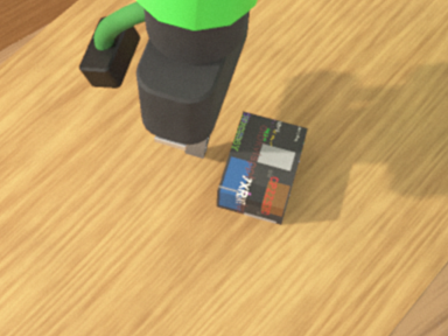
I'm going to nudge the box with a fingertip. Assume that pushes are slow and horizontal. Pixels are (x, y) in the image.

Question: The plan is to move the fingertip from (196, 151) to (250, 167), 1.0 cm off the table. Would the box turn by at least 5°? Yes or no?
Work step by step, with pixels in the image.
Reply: In the image, it goes mostly right.
The center of mass is at (262, 167).
The push's line passes through the center of mass.
Pushing right, through the center of mass, slides it with almost no turn.
Answer: No
